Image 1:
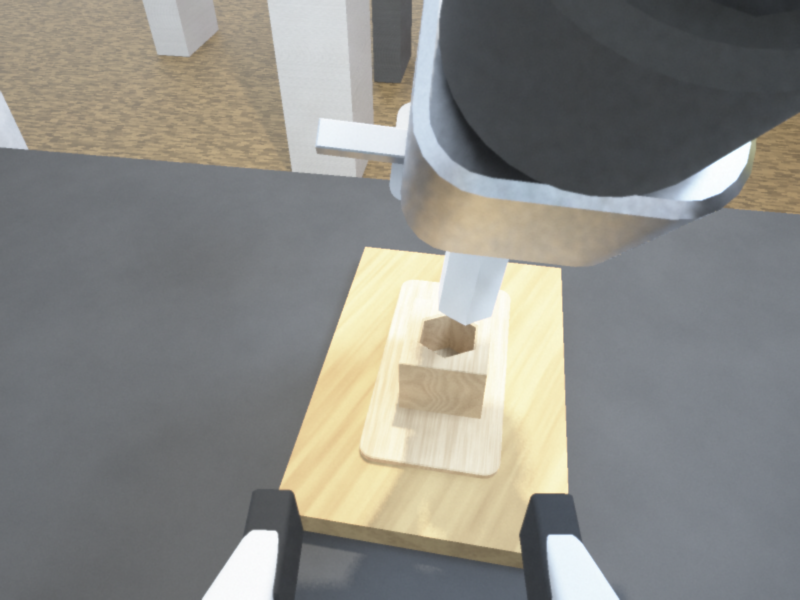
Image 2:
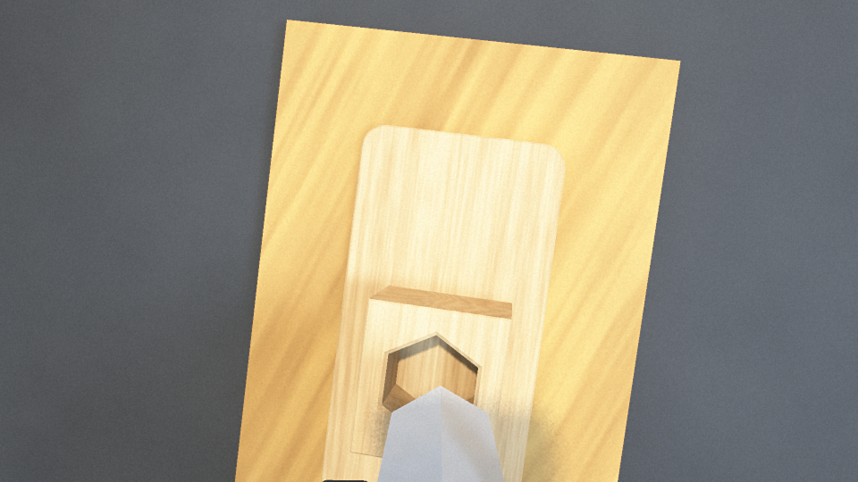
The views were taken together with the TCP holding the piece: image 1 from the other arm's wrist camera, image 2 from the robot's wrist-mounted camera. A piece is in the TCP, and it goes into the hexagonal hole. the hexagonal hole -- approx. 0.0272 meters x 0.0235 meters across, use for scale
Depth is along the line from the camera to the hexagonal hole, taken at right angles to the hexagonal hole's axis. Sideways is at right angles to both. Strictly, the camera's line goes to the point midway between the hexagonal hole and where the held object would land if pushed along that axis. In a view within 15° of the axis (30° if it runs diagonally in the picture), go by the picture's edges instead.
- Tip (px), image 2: (439,440)
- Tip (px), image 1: (464,303)
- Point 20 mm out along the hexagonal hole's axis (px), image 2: (419,409)
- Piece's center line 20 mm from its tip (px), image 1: (473,266)
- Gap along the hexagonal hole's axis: 24.1 mm
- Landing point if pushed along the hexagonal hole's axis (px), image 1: (460,343)
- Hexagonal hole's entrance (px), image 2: (429,387)
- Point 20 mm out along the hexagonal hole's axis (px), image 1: (450,300)

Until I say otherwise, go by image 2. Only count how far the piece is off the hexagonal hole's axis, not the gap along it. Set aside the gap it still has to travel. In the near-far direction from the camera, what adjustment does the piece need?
Move it nearer the camera.

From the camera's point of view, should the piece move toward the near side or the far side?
Toward the near side.

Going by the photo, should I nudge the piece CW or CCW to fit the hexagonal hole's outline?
Nudge it 6.8° CW.
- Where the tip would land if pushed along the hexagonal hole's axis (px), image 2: (449,409)
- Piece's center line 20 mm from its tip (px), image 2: (440,474)

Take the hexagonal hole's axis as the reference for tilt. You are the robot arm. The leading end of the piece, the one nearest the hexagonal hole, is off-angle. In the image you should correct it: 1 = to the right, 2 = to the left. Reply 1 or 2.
1
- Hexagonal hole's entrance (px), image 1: (448,333)
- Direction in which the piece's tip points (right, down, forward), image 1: [-0.10, 0.72, 0.69]
